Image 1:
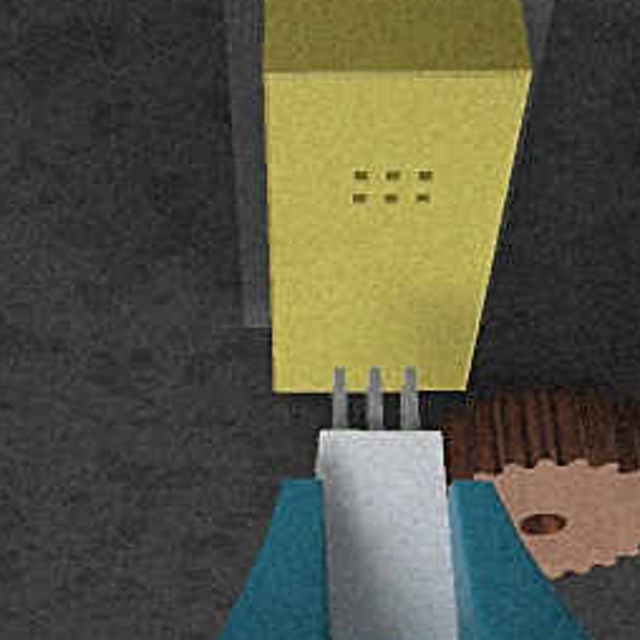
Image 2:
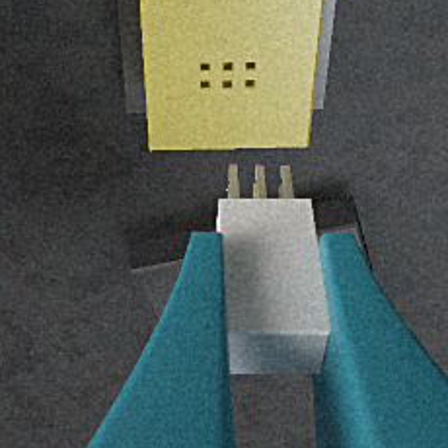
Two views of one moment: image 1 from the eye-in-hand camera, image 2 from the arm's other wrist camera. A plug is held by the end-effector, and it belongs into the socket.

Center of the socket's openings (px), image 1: (391, 188)
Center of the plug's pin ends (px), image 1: (373, 379)
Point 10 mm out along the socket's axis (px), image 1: (396, 258)
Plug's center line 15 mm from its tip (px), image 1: (379, 515)
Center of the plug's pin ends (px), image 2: (258, 177)
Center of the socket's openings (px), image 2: (228, 76)
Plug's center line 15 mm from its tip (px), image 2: (266, 261)
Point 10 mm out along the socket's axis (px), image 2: (231, 120)
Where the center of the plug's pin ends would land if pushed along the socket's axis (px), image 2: (247, 64)
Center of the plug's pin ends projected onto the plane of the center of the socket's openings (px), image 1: (364, 202)
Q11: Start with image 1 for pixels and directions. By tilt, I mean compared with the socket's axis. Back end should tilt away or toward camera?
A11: toward
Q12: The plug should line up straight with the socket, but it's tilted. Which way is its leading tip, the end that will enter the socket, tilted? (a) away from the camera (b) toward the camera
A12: b
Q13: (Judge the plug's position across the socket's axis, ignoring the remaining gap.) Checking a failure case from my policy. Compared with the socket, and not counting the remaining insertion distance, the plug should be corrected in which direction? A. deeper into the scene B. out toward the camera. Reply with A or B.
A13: B
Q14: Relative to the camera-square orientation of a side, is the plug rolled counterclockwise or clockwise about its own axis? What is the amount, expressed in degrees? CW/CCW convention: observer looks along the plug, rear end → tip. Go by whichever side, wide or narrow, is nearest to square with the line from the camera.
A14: 6.8 degrees clockwise
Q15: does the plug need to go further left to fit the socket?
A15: no
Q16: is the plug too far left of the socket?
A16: yes
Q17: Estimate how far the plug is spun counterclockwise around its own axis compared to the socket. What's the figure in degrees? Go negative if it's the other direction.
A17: -2.2
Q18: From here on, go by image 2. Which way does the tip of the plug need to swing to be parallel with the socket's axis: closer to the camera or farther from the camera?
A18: Closer
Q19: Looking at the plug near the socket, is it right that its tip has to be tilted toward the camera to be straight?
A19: Yes
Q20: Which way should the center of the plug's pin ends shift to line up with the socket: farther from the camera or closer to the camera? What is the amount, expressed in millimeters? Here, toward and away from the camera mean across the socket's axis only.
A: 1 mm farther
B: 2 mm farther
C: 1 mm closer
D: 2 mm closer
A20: B
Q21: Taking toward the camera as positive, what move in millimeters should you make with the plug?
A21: -2 mm
